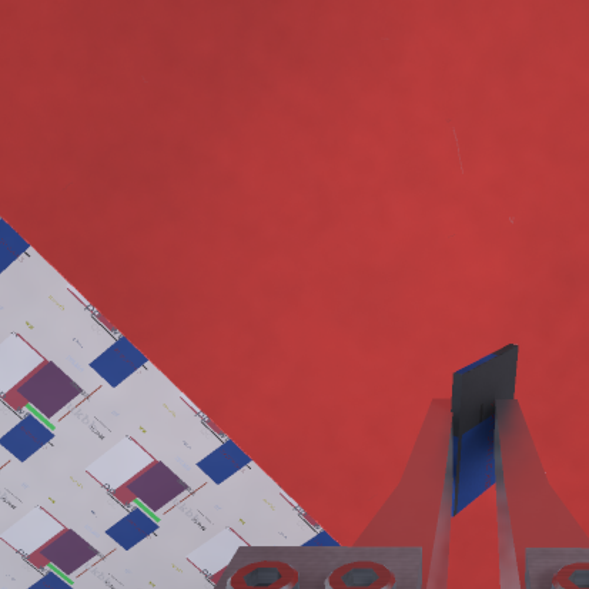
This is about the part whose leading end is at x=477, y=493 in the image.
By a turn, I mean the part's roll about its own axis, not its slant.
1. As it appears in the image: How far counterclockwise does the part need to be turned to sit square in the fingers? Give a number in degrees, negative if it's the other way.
30.2

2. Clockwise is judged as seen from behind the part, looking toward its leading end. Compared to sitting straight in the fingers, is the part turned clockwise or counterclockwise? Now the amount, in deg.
clockwise, 30.2 degrees

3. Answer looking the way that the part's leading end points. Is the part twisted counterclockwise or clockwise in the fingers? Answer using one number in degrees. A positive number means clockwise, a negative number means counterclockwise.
30.2

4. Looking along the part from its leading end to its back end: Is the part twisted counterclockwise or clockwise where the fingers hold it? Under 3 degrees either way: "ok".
counterclockwise
